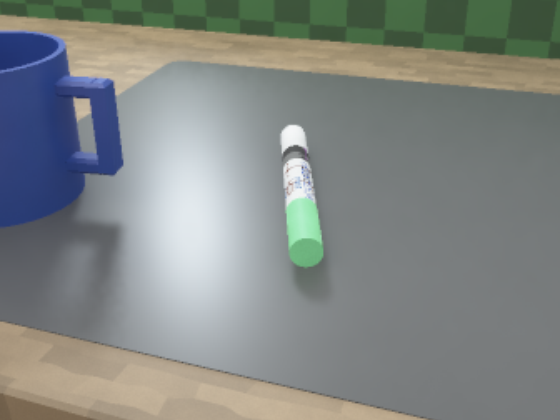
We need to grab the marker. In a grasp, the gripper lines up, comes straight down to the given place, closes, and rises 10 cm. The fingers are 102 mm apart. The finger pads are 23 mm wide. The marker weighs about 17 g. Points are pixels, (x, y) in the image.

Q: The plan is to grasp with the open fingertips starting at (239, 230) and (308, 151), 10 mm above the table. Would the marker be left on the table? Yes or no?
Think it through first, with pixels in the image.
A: Way in: a finger hits the marker at (294, 139).
Answer: Yes
